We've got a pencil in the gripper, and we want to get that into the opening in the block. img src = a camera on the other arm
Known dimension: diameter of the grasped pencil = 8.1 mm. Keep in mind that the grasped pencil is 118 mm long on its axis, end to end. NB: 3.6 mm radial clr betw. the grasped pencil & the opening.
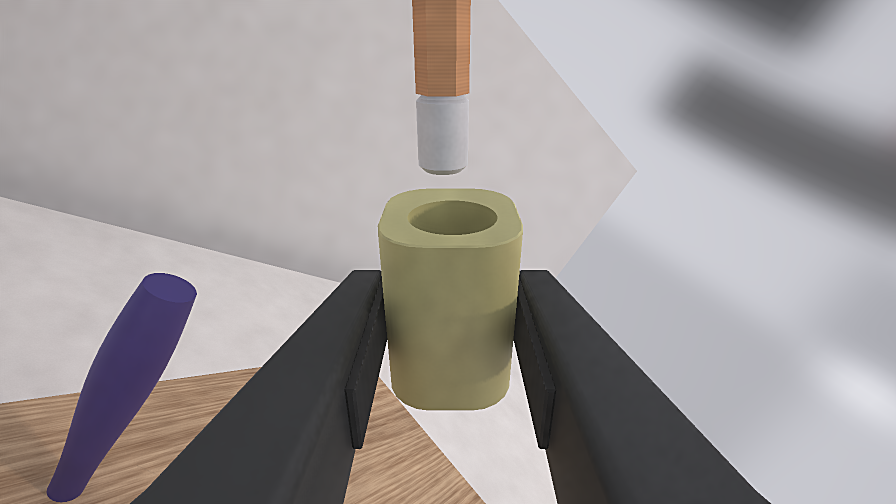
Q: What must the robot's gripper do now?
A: It's lined up and straight, so push it straight in.

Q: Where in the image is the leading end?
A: [443, 169]

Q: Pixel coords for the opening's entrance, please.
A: [452, 216]

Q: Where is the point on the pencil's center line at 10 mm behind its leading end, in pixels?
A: [442, 105]

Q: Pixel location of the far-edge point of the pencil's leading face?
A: [443, 164]

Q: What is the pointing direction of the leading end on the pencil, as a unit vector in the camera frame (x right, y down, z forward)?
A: [0.00, 0.88, 0.47]

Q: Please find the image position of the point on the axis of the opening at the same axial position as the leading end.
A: [452, 171]

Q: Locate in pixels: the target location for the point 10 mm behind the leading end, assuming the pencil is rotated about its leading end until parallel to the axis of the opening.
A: [442, 105]

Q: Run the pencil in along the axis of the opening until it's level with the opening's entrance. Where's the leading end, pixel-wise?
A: [443, 213]

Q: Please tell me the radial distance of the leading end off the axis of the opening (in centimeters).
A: 0.19 cm
